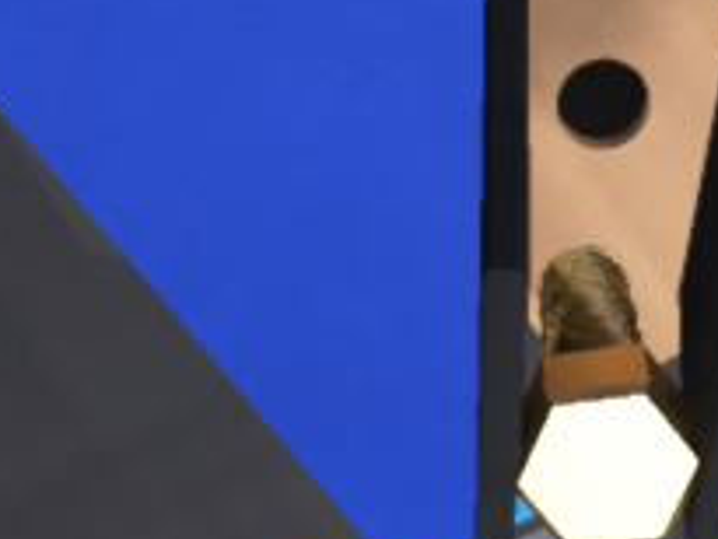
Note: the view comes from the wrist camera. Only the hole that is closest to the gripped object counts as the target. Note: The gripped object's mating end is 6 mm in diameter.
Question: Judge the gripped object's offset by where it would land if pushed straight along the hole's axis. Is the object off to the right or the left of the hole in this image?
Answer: The left

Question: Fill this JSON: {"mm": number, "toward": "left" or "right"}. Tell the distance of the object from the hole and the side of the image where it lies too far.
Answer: {"mm": 4, "toward": "left"}

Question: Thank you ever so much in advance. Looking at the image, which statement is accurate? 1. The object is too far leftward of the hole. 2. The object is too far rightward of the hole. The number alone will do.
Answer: 1

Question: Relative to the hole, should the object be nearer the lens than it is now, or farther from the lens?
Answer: Nearer

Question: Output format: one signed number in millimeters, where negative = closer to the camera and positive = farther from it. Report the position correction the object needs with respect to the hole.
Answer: -2

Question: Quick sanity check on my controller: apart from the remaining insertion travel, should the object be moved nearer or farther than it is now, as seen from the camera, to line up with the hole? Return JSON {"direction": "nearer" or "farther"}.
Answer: {"direction": "nearer"}

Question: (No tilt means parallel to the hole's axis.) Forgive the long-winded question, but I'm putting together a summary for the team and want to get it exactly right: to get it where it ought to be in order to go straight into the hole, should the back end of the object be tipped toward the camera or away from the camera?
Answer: Away

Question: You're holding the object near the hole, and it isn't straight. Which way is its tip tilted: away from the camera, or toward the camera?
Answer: away

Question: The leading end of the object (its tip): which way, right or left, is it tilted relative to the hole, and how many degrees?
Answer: Right, 1.5°
